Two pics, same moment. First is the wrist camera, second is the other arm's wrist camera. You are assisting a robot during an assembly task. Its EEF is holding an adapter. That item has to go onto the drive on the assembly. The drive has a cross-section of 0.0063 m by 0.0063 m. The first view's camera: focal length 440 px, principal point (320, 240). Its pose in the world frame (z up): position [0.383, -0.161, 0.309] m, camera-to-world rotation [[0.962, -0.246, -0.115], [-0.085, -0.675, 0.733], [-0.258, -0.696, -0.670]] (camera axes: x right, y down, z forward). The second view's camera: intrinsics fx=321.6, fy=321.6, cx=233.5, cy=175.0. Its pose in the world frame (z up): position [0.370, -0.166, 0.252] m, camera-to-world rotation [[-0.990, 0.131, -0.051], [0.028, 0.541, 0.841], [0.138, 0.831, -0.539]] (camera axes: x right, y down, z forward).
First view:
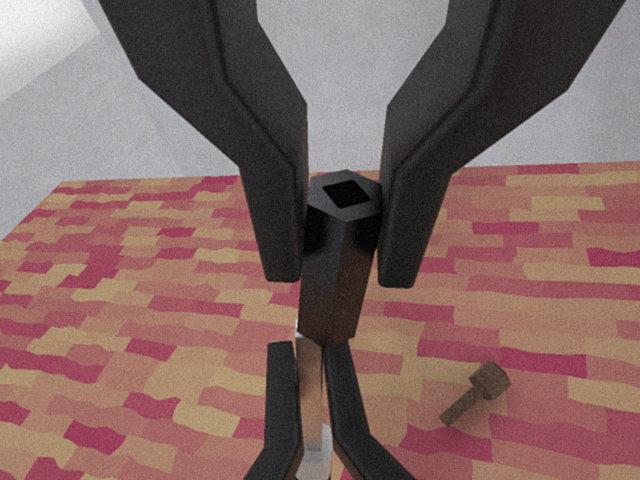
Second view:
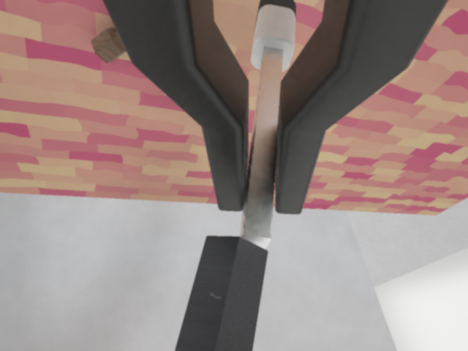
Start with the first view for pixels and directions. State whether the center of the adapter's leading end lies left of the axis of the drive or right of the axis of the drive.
Right
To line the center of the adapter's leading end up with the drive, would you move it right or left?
Left
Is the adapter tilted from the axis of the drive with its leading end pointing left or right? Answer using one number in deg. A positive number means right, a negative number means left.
-4.9
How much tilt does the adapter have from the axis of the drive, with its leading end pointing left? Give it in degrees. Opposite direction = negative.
+4.9
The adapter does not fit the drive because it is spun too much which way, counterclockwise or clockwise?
counterclockwise
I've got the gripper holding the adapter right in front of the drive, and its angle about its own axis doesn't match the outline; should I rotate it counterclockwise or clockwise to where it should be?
Rotate it 30.6° clockwise.
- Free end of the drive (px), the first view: (309, 326)
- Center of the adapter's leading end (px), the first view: (326, 321)
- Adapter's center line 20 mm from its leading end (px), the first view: (335, 261)
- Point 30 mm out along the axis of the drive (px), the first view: (306, 232)
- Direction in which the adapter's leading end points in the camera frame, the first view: [-0.09, 0.72, 0.68]
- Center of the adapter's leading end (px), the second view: (235, 248)
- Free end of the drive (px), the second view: (254, 241)
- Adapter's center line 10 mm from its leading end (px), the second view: (225, 295)
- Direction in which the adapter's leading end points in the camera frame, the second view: [0.21, -0.82, 0.54]
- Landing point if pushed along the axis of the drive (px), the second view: (236, 238)
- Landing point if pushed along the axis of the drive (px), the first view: (326, 327)
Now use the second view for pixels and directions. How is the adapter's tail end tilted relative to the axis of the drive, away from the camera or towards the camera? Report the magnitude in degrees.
0.4 degrees towards
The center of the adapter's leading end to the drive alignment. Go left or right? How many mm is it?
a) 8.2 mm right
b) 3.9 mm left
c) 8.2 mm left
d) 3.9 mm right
d
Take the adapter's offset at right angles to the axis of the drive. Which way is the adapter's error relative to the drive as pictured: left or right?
Left
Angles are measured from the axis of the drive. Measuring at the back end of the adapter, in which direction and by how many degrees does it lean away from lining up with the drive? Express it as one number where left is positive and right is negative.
+4.9°
